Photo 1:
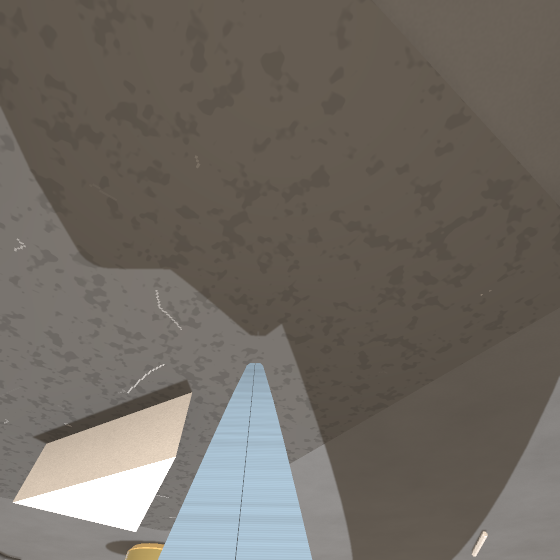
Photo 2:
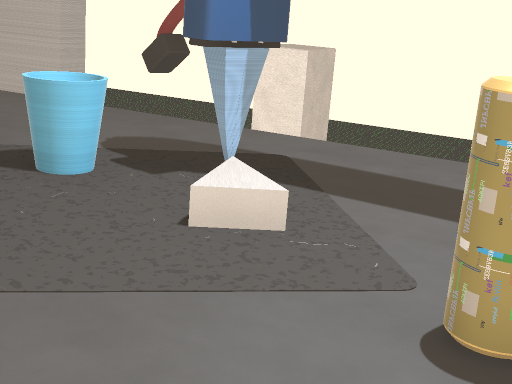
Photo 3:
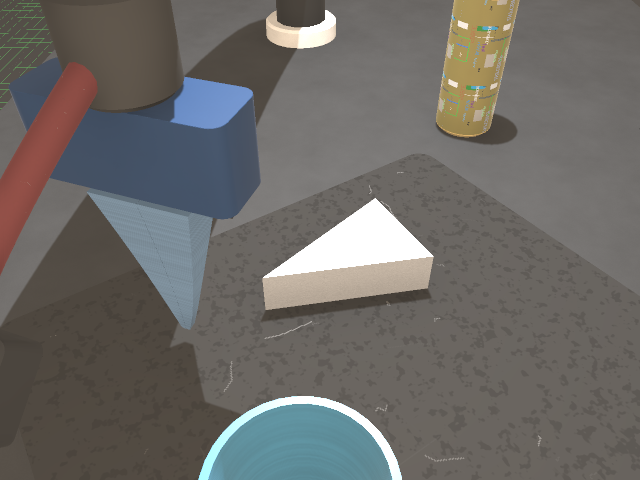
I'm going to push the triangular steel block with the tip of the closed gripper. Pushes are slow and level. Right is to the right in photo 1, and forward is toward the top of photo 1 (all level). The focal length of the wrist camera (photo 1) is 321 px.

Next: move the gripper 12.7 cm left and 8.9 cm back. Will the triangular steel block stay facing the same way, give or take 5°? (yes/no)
yes

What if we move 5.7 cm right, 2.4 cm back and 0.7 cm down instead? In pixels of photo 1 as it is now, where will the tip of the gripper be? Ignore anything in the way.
[385, 387]

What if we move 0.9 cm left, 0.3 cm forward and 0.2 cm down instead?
[232, 357]
